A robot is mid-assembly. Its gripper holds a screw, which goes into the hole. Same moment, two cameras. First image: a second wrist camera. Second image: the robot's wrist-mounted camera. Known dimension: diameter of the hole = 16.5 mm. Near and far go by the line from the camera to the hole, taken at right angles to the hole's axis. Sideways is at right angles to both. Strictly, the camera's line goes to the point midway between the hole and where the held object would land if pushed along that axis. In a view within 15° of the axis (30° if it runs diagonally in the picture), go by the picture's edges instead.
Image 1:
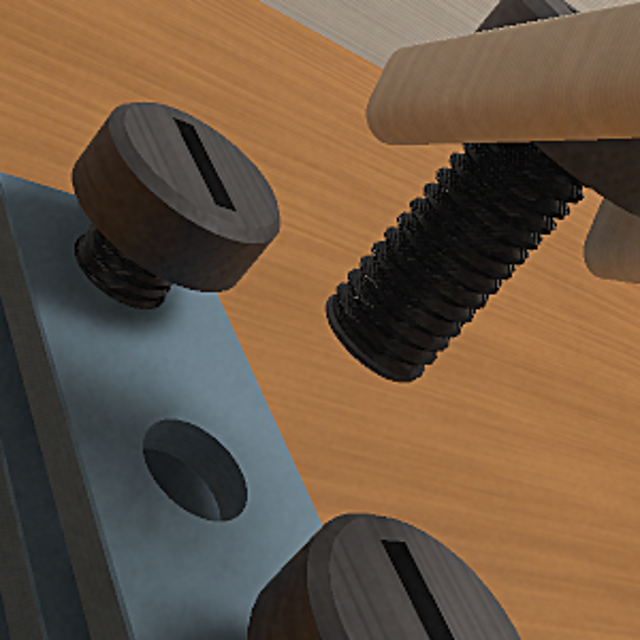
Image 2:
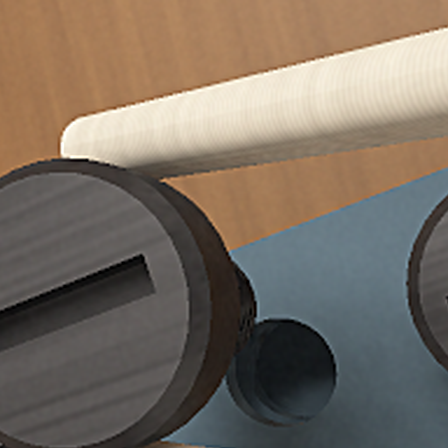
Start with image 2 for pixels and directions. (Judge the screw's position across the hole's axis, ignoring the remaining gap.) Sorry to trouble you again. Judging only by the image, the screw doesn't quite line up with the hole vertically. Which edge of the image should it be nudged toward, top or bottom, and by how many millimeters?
Bottom, 9.6 mm
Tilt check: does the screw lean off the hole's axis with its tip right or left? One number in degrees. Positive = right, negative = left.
+1
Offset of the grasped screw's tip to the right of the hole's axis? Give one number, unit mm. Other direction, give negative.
-4.6
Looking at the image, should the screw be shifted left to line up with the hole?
No
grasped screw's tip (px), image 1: (370, 340)
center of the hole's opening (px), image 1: (196, 468)
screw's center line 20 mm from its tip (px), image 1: (468, 230)
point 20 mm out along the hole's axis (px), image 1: (285, 366)
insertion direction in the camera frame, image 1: [-0.60, 0.73, 0.33]
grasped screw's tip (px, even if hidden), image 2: (199, 309)
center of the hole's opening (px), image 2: (279, 372)
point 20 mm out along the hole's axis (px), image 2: (246, 379)
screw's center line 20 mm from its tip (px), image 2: (149, 309)
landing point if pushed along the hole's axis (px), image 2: (248, 308)
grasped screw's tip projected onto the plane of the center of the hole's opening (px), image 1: (253, 469)
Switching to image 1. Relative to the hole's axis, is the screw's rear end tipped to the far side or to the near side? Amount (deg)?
1 deg to the far side
